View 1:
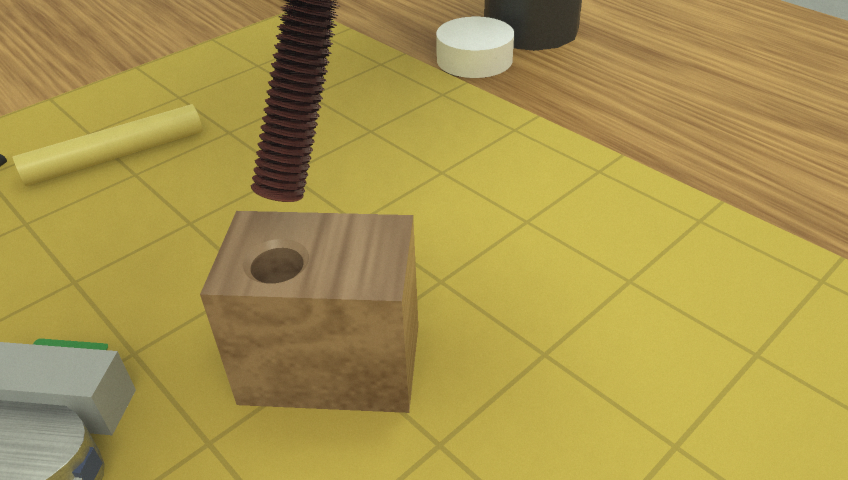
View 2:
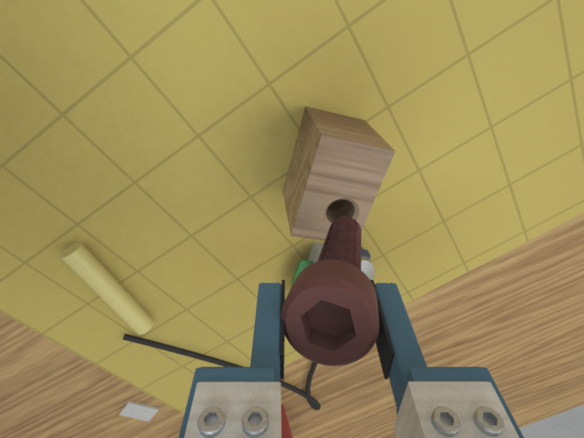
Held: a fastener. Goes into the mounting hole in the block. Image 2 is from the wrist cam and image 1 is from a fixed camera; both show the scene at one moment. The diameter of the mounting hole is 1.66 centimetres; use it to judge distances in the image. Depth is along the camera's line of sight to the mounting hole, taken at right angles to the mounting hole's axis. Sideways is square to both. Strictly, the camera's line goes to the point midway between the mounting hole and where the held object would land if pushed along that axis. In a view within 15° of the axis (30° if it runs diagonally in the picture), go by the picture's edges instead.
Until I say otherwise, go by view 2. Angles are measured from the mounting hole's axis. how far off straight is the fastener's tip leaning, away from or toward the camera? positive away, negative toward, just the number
+24°

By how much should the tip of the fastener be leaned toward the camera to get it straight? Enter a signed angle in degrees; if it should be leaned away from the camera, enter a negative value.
24°

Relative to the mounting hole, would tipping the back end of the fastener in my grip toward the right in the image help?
Yes

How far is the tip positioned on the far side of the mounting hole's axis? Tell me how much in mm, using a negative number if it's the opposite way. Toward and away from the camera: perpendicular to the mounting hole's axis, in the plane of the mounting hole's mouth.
-5

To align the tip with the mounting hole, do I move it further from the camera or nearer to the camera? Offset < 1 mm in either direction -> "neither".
further

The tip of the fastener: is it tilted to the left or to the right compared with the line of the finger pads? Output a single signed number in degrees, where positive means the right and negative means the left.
12
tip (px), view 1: (277, 193)
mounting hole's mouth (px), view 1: (276, 260)
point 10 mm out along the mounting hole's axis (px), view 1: (270, 236)
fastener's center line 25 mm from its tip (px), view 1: (291, 110)
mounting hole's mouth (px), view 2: (341, 213)
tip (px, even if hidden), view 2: (345, 231)
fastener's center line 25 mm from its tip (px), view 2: (342, 246)
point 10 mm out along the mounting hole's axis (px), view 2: (345, 223)
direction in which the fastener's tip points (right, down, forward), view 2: [0.19, -0.23, 0.95]
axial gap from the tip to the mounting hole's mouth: 23 mm
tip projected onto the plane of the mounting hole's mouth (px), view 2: (335, 207)
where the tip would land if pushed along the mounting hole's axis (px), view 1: (289, 250)
